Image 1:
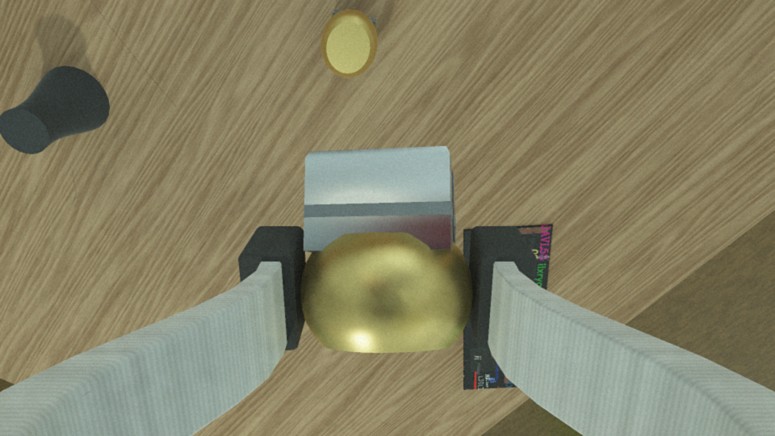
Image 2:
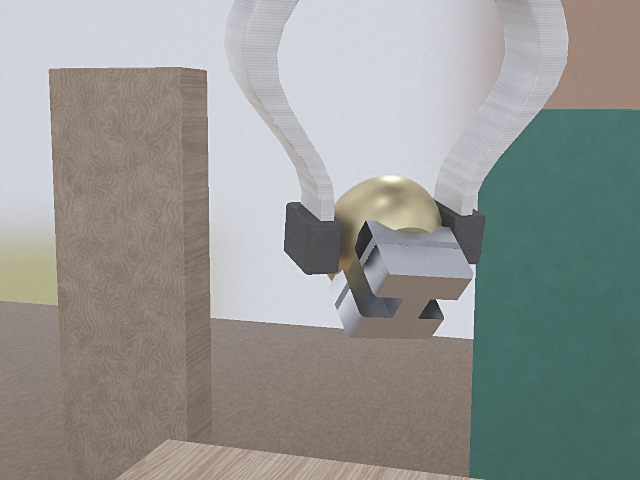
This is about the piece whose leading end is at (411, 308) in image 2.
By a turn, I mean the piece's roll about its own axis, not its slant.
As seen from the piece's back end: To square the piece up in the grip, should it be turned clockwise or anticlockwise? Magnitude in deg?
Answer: 9° clockwise
